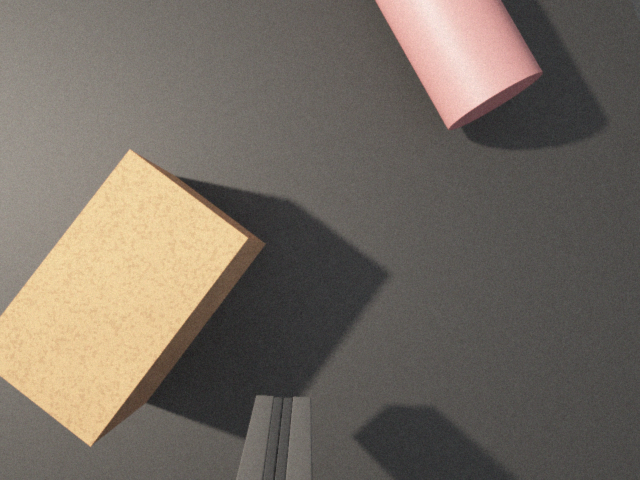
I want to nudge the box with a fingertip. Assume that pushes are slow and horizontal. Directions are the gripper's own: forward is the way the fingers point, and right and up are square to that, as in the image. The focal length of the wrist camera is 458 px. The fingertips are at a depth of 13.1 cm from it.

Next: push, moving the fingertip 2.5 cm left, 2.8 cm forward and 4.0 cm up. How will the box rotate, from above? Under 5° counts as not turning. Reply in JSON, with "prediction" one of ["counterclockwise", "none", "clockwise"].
{"prediction": "counterclockwise"}

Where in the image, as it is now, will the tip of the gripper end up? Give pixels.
(204, 245)

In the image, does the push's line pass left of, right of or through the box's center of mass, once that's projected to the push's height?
Right of it
